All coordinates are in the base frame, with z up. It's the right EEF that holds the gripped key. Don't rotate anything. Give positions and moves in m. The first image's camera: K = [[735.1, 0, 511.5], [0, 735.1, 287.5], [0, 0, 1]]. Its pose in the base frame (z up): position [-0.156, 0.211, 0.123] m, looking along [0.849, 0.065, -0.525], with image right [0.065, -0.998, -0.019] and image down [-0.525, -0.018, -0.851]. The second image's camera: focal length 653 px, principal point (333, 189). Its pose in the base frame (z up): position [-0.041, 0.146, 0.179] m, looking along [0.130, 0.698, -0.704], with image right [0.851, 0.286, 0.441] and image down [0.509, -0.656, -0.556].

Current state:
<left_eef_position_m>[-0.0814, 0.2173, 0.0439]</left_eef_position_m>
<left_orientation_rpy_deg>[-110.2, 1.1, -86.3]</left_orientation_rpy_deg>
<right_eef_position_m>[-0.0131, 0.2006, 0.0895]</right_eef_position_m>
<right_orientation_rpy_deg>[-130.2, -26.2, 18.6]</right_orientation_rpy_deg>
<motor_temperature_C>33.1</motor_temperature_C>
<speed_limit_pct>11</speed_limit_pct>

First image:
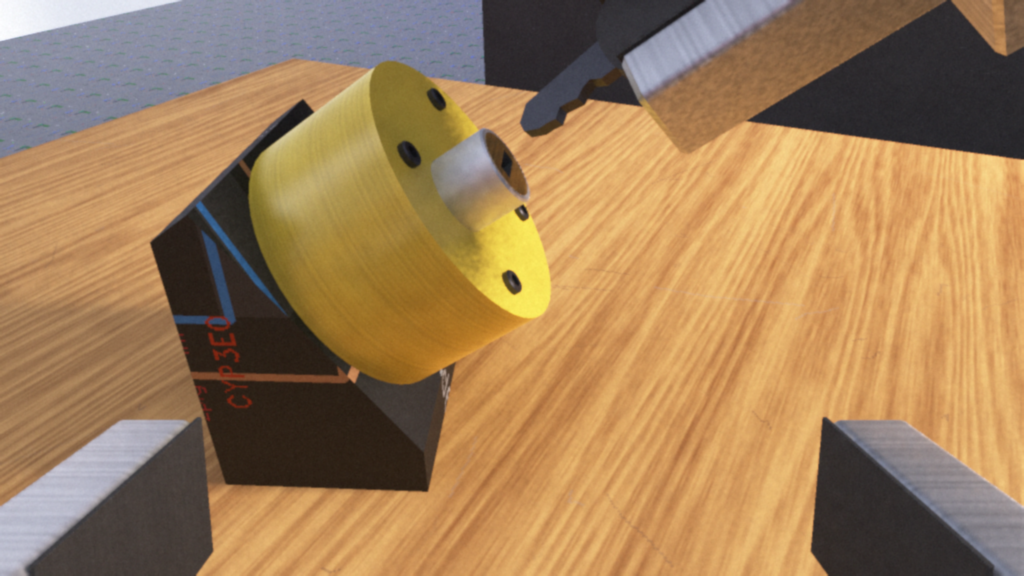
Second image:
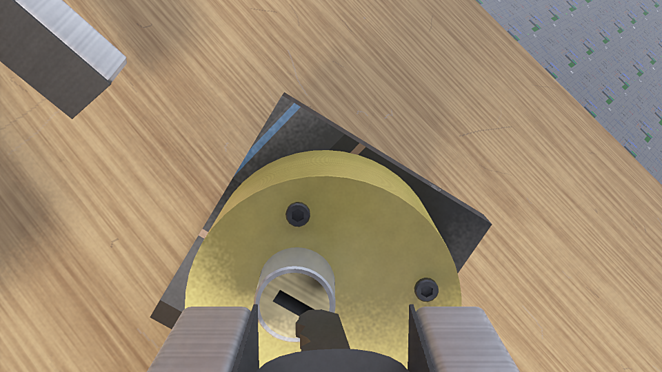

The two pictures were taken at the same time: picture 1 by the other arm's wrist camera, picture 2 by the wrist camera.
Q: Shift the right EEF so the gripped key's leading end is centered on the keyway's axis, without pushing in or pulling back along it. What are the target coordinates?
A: [-0.0166, 0.1991, 0.0873]
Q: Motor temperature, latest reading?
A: 33.1 C
